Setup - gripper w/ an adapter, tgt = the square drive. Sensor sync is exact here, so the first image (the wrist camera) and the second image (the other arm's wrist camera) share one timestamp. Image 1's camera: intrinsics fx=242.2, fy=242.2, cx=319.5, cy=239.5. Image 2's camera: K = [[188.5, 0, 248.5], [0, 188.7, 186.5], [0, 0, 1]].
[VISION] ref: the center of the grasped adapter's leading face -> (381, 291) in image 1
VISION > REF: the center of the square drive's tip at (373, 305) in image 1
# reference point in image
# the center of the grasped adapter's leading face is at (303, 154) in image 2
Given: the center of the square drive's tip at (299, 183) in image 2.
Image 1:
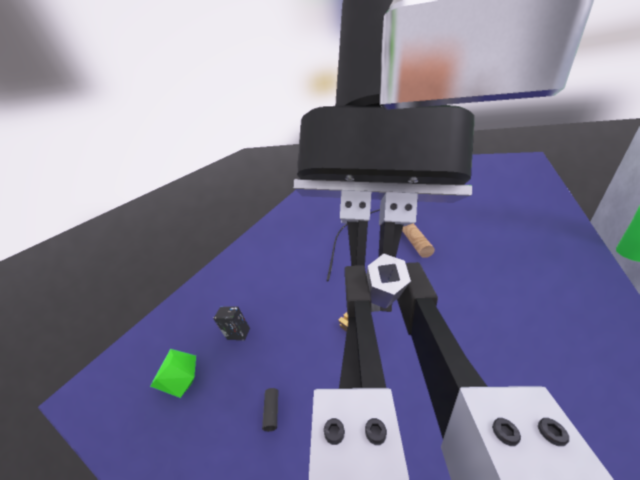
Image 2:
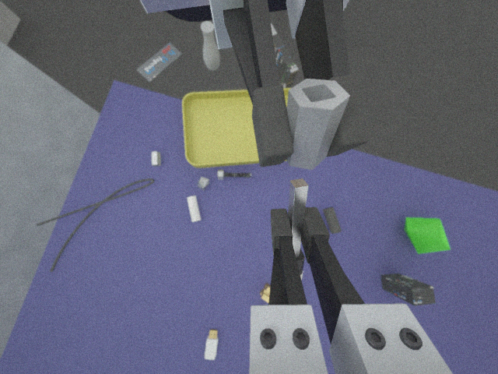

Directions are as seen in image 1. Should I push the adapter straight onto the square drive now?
No. Tilt the adapter's tail end 22° toward the bottom of the picture, pivoting on its leading end. Move the adapter 2.4 mm to the left and 9.0 mm toward the bottom of the picture. Then guide it straight on.

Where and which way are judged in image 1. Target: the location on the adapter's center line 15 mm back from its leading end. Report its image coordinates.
(385, 280)

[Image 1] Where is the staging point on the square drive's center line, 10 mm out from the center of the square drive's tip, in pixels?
(374, 308)

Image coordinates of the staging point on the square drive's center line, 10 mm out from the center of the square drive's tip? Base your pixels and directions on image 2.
(300, 163)

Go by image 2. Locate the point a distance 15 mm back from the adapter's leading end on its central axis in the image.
(312, 118)

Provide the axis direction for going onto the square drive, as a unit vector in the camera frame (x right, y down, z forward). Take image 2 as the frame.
[0.07, 0.83, 0.56]

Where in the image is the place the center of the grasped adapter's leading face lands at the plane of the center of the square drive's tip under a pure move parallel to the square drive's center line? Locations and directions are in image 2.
(299, 195)

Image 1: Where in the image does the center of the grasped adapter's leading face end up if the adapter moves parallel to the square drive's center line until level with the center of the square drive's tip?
(377, 287)

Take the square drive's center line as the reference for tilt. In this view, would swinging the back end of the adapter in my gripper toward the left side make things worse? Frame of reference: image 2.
No

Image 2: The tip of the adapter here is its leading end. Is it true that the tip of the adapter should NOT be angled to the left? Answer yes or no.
yes

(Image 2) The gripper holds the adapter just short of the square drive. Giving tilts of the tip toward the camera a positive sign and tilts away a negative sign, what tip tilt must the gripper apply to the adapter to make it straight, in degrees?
+21°

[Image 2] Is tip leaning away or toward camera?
away

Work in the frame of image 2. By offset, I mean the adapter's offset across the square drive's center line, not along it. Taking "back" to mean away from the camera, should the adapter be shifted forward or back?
back

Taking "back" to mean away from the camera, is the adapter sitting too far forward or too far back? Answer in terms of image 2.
too far forward
